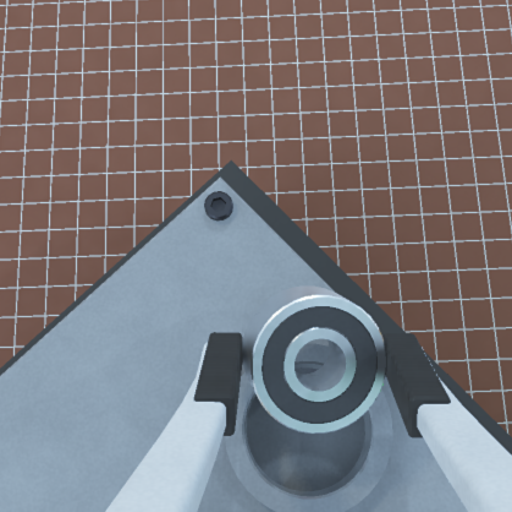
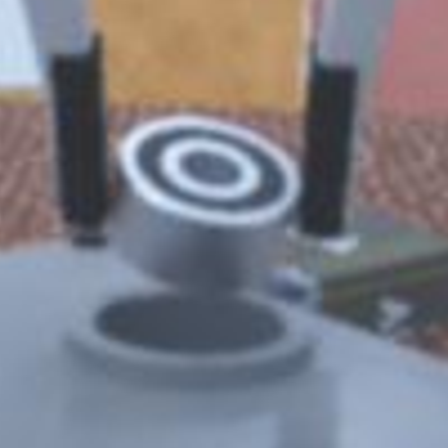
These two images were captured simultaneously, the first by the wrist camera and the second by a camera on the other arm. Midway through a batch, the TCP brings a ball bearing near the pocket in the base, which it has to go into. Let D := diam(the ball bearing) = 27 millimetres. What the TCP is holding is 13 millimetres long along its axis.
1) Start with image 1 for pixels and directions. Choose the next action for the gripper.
Swing the ball bearing's back end 10° to the left and 19° toward the top of the picture, pivoting on its leading end. Shift the ball bearing 1 mm to the right and 16 mm toward the bottom of the picture. Then push it straight in.
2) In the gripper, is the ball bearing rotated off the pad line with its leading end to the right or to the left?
Left
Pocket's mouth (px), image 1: (308, 428)
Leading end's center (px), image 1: (305, 349)
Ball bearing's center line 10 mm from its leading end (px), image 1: (316, 361)
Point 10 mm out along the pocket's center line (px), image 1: (310, 428)
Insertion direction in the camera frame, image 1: [0.03, 0.28, 0.96]
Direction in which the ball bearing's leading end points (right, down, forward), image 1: [-0.15, -0.05, 0.99]
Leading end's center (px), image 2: (193, 238)
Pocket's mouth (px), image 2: (190, 321)
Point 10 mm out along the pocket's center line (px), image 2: (193, 253)
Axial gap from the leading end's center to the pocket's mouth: 8 mm
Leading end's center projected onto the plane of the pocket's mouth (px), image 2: (192, 288)
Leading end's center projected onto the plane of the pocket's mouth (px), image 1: (303, 353)
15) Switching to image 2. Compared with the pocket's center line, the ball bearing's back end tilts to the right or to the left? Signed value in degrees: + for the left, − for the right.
-10
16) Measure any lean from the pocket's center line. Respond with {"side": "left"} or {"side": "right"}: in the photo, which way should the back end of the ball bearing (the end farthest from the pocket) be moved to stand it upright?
{"side": "left"}
